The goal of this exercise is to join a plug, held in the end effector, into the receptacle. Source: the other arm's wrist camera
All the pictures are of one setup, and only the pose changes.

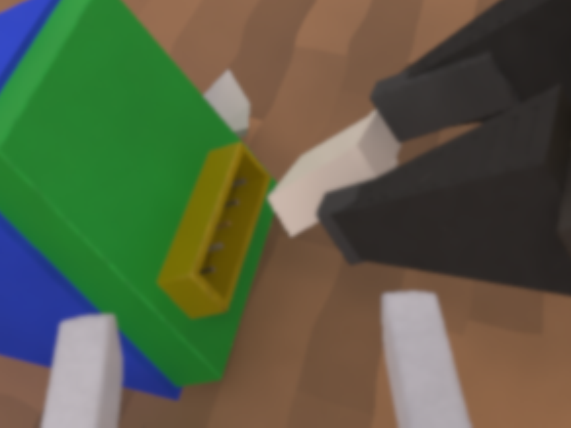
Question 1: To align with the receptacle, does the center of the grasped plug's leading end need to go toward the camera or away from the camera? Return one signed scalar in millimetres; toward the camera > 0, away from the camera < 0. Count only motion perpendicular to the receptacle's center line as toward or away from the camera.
0
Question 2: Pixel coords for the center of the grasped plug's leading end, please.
[295, 193]

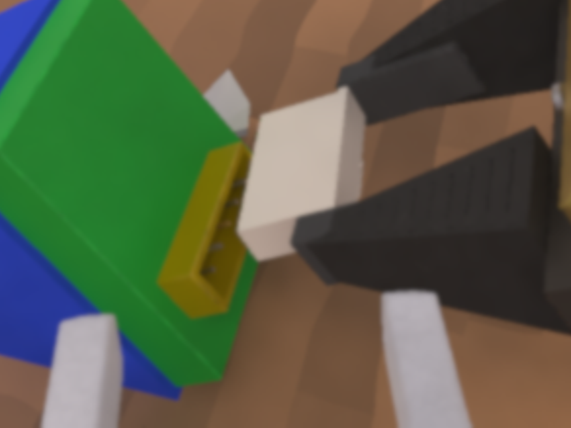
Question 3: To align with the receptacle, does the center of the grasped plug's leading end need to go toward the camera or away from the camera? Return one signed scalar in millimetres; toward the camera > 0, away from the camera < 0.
-5
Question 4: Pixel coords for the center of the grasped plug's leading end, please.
[258, 184]

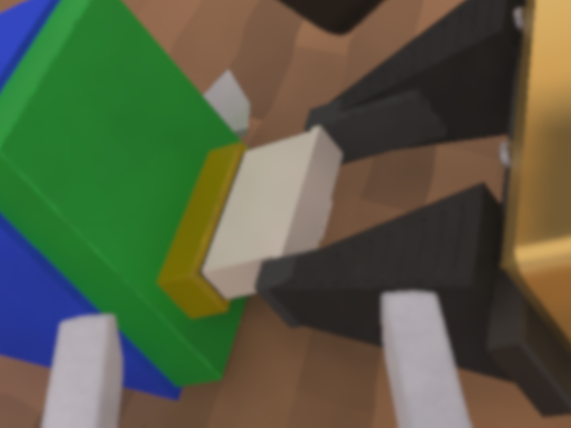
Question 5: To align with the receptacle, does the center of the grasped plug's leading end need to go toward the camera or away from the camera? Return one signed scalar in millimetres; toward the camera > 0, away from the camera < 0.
0
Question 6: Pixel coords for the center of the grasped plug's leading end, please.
[235, 221]

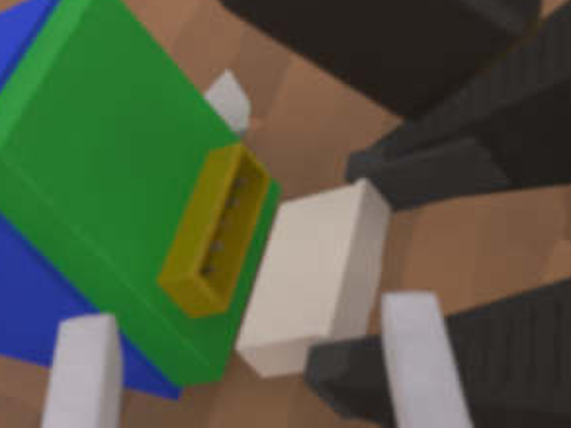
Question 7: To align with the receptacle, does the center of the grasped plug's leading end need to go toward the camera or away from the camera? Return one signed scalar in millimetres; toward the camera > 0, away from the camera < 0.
-15
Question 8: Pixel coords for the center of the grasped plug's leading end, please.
[270, 286]

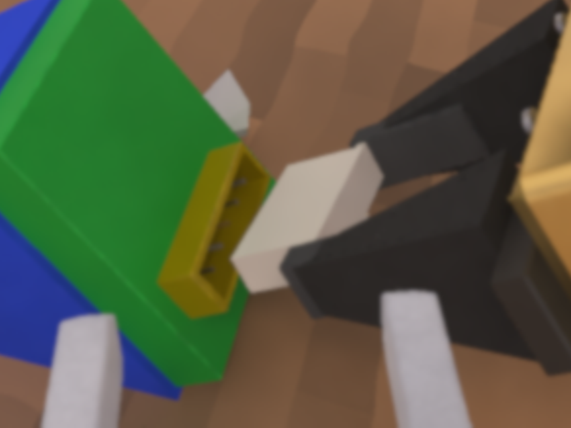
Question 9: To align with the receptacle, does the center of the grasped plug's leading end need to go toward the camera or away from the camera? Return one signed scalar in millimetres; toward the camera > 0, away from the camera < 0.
5
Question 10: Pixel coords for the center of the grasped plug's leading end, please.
[269, 225]

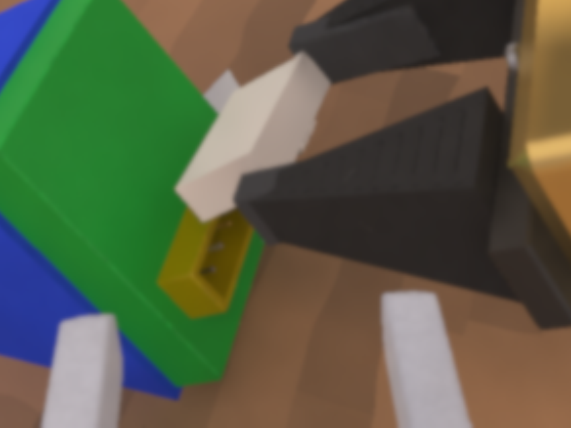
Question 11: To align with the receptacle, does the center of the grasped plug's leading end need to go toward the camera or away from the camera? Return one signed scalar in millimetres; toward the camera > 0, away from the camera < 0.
-11
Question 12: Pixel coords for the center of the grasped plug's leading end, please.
[218, 153]

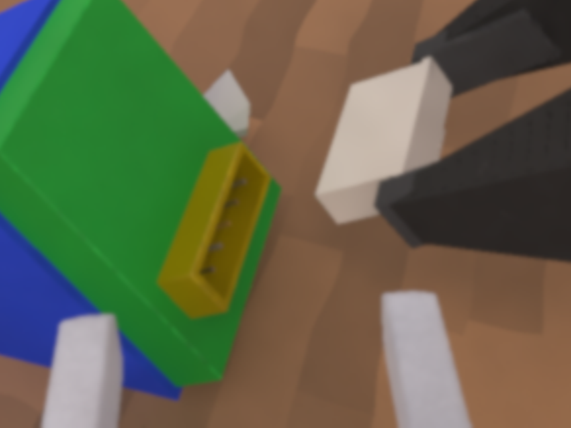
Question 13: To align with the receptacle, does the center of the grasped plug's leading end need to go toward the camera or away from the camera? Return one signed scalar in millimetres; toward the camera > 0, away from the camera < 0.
12
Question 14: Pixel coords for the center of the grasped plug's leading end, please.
[343, 151]

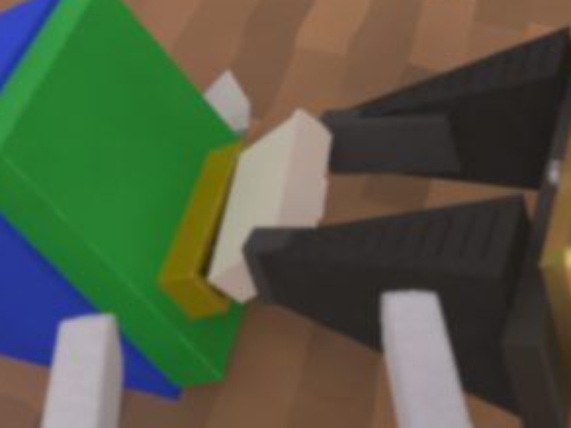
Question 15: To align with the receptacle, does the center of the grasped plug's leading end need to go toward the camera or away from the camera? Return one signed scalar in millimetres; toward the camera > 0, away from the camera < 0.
-4
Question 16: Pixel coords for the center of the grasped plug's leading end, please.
[239, 224]
